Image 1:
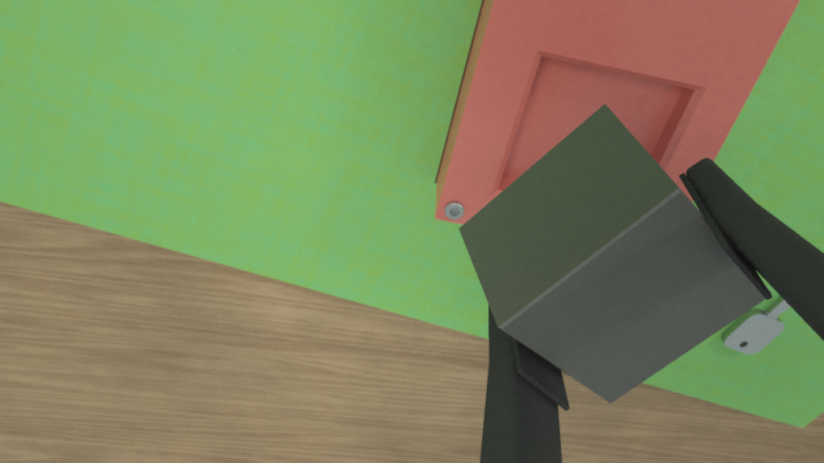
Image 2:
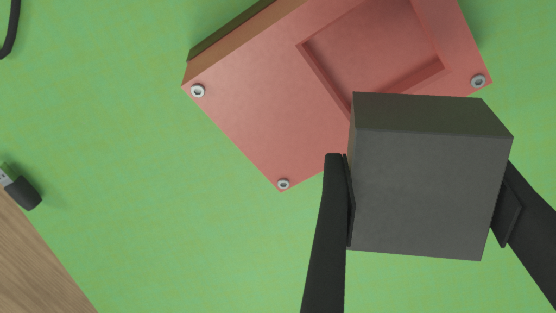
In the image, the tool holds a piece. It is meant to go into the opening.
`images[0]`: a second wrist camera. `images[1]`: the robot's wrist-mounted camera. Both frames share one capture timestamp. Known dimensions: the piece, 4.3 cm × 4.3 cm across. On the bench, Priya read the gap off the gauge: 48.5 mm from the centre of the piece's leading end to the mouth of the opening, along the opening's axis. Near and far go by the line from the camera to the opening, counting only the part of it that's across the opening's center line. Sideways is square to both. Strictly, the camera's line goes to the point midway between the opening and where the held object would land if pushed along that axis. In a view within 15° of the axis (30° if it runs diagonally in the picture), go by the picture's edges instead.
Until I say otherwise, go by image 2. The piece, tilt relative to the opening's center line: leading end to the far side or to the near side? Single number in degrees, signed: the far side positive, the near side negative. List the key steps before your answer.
If it were straight, the piece would be seen about 41° from end-on
It's seen about 27° from end-on
Its rear end leans 41 - 27 = 14° to the near side, so its leading end points to the far side
Final answer: +14

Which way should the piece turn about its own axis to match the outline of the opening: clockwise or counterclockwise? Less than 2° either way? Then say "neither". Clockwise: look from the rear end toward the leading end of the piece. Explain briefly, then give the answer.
Across its leading end, its midline runs from (348, 146) to (466, 154)
Matched to the opening, that would run from (356, 175) to (462, 122)
So it's rolled about 35° clockwise
Final answer: Counterclockwise

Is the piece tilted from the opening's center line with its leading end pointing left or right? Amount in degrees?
2° right

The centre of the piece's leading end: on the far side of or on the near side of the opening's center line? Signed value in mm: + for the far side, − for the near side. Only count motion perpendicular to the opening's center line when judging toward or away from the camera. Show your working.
Image 2: leading end at (407, 150), opening at (375, 58)
Image 1: leading end at (579, 215), opening at (591, 145)
Let g be the gap along the axis, d the offset away from image 2's camera, and s the offset to the right in image 2
s ≈ -2.1 mm
In image 2 it looks 34.9 mm out along the axis: 0.48 g + 0.87 d + 0.01 s = 34.9
In image 1 it looks 15.1 mm out along the axis: 0.5 g - 0.6 d + 0.63 s = 15.1
Solving: g = 48.7 mm, d = 13.2 mm
Final answer: +13.2
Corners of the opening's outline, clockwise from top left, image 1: (542, 58), (696, 92), (634, 220), (498, 192)
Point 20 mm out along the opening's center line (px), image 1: (602, 179)
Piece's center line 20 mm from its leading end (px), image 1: (613, 268)
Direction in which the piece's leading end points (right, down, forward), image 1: [-0.18, -0.61, 0.77]
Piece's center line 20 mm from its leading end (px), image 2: (415, 177)
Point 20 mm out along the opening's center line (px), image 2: (385, 81)
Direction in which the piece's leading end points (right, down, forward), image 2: [0.12, -0.44, 0.89]
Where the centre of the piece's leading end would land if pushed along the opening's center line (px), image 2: (380, 84)
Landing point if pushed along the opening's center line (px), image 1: (556, 126)

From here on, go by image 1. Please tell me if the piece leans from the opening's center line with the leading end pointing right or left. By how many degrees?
12° left

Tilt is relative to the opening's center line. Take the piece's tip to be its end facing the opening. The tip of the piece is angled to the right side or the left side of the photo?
It is angled to the left side.
